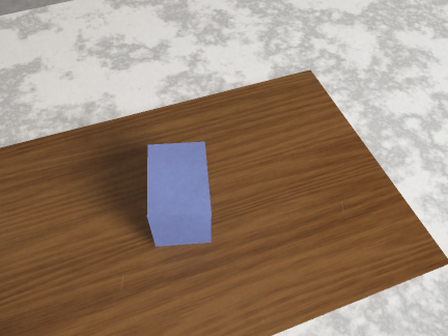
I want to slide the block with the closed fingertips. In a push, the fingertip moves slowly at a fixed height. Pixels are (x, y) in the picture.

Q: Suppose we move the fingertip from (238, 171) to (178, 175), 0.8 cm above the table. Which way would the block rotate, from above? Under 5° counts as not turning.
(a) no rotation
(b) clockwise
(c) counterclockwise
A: c
